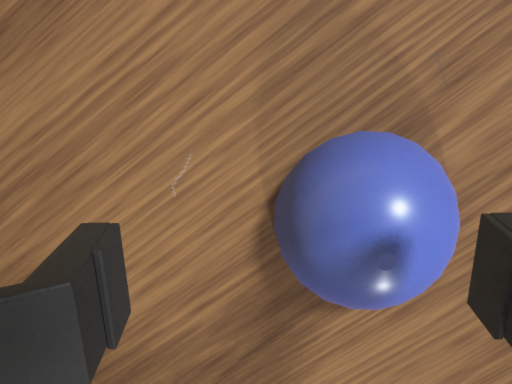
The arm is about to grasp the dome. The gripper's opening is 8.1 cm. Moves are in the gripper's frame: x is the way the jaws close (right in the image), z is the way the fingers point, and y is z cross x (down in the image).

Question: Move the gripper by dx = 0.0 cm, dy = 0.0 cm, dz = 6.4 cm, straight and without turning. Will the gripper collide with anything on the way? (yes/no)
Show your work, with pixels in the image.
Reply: Path of the gripper's tip: (299, 263) to (282, 176)
Height above the table: 5.4 cm to -1.0 cm
After 2.7 cm, a finger hits the dome at (430, 250).
Answer: yes

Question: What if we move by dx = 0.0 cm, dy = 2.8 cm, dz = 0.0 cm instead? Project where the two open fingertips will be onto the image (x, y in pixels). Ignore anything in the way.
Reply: (139, 364) and (457, 356)
